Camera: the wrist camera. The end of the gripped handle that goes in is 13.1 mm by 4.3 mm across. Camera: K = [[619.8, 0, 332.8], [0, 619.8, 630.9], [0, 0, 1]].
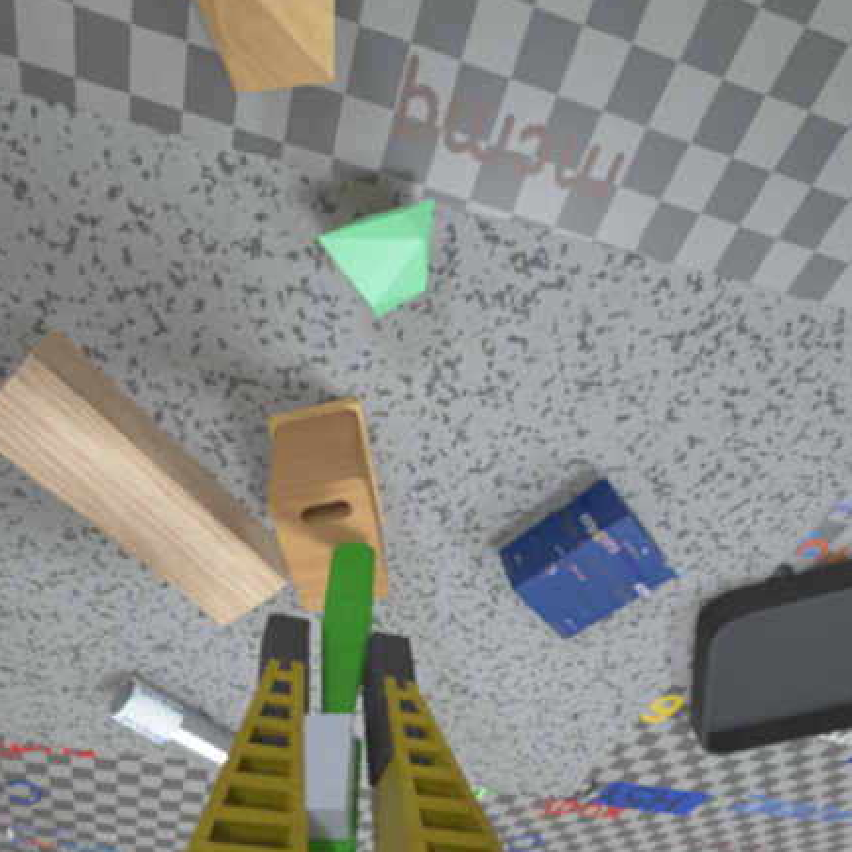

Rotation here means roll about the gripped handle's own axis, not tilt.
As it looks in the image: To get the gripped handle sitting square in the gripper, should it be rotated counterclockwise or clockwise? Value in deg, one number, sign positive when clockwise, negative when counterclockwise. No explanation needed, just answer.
+20

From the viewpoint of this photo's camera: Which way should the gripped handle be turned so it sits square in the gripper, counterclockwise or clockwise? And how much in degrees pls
clockwise, 20 degrees
